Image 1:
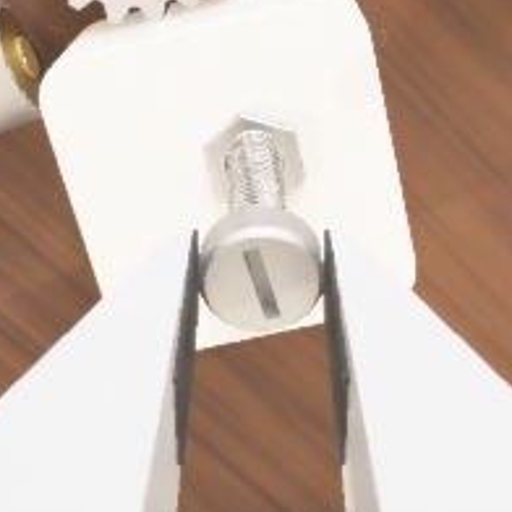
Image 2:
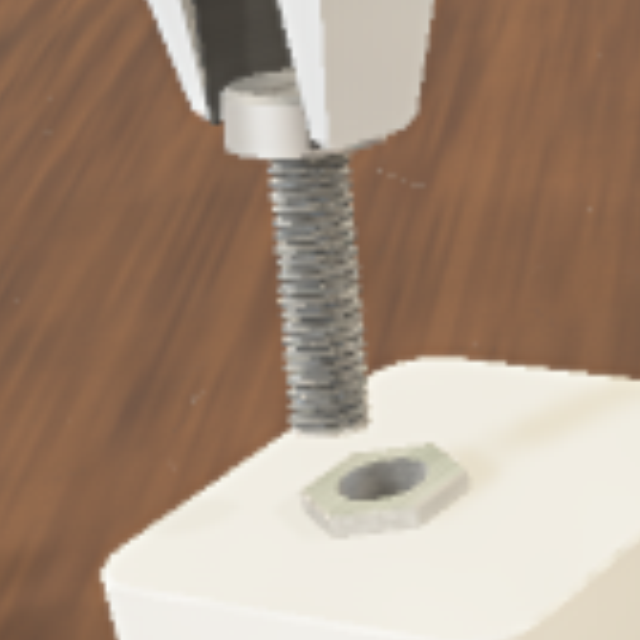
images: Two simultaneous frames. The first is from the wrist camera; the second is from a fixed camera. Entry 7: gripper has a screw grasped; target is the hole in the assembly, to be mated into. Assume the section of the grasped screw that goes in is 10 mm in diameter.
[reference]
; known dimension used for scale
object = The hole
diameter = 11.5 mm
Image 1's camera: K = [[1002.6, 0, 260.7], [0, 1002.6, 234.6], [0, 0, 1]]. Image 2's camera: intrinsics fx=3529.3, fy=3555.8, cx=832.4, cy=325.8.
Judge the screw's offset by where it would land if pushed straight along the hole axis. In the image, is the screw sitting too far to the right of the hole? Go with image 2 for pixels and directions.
No

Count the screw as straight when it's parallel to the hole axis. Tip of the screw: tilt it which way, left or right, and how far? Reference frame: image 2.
7.6° to the right

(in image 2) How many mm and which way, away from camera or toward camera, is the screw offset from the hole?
3 mm toward the camera.

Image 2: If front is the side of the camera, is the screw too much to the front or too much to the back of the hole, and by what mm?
Too much to the front, 3 mm.

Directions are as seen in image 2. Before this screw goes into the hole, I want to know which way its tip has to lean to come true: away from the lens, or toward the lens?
Away from the lens

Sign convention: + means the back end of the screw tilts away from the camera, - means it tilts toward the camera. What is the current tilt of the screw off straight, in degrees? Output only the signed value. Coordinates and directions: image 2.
+7.1
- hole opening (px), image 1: (254, 166)
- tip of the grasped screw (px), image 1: (253, 153)
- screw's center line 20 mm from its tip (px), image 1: (257, 208)
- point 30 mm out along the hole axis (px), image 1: (253, 222)
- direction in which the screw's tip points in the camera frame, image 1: [-0.04, -0.53, 0.84]
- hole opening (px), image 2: (382, 479)
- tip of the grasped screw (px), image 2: (331, 427)
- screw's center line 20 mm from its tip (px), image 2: (317, 264)
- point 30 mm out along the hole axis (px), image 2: (332, 252)
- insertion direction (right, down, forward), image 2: [0.15, 0.91, 0.39]
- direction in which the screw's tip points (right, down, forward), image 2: [0.05, 0.97, 0.25]
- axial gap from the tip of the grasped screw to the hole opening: 9 mm
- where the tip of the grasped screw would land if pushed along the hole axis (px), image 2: (347, 497)
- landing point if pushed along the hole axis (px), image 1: (254, 138)

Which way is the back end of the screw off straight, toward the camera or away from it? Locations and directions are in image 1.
Away from the camera, by 10.2°.

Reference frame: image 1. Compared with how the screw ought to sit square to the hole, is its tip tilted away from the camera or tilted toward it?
Toward it
